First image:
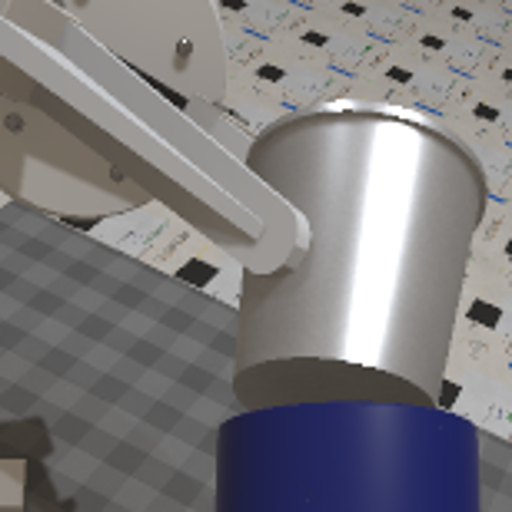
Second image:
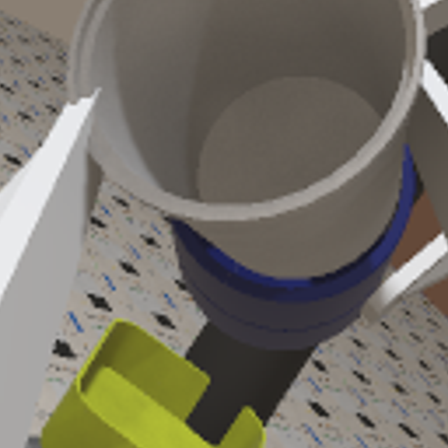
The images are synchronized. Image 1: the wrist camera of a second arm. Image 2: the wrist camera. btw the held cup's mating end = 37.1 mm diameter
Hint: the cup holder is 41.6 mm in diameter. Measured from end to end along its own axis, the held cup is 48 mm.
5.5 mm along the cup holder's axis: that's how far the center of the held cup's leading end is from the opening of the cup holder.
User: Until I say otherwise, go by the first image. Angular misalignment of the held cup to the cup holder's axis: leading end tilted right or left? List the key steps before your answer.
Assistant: Leading end at (333, 403)
30 mm back along its center line: (354, 263)
If it were straight, that would be at (333, 250)
The difference has a component of 20.7 px right
At about 5.21 px/mm, that's 20.7 / 5.21 = 4.0 mm
Its back end leans asin(4.0 / 30) = 8° that way, so its leading end points left
Final answer: Left
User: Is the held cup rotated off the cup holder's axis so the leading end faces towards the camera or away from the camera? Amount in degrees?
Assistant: Towards, 9°
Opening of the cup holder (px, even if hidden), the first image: (346, 432)
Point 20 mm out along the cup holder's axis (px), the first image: (346, 326)
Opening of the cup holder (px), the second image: (288, 168)
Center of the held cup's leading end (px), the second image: (295, 168)
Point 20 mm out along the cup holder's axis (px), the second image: (293, 123)
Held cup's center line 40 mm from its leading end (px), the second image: (251, 63)
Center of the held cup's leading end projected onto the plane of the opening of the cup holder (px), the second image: (294, 180)
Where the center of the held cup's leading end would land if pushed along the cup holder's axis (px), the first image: (333, 432)
